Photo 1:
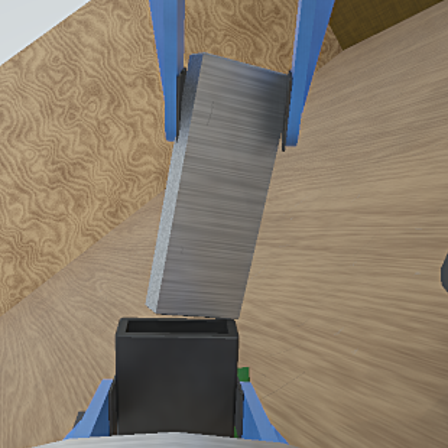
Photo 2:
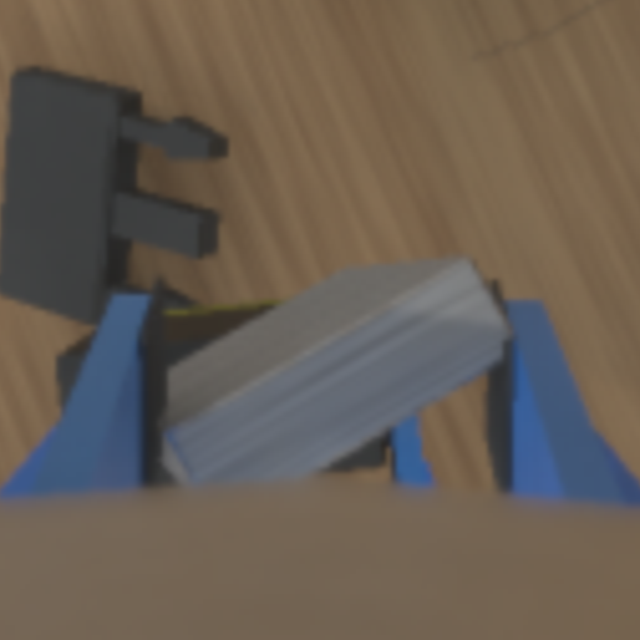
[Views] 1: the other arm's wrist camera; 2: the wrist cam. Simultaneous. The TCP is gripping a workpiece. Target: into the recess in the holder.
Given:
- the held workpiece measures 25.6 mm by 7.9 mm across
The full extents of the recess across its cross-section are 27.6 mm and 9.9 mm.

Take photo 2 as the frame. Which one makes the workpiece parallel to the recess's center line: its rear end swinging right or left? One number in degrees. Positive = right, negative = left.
-9
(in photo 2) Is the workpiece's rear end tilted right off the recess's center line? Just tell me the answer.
yes
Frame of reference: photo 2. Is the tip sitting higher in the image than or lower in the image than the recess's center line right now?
higher
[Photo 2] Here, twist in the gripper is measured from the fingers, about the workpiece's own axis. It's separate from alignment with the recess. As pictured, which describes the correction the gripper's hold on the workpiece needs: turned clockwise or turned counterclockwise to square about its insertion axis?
It needs to be turned clockwise.
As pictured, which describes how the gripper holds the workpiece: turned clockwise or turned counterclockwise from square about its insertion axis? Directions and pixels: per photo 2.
It's held turned counterclockwise from square.
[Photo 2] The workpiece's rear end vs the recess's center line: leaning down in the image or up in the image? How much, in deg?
up, 5°
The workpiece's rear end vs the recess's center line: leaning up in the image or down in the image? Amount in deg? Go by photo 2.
up, 5°
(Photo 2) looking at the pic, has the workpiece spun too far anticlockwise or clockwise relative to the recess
anticlockwise
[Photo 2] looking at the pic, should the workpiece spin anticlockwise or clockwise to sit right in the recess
clockwise
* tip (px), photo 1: (192, 313)
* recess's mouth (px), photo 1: (177, 326)
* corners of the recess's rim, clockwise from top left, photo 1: (128, 320), (226, 321), (229, 333), (125, 332)
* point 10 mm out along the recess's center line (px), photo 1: (177, 291)
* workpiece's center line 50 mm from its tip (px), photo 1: (230, 125)
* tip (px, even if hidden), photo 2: (253, 364)
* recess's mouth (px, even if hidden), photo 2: (219, 410)
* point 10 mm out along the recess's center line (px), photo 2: (211, 423)
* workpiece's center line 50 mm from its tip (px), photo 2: (320, 383)
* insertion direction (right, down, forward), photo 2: [0.07, 0.00, 1.00]
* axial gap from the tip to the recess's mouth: 2.4 mm
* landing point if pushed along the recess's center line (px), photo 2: (255, 362)
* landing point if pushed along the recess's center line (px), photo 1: (192, 321)
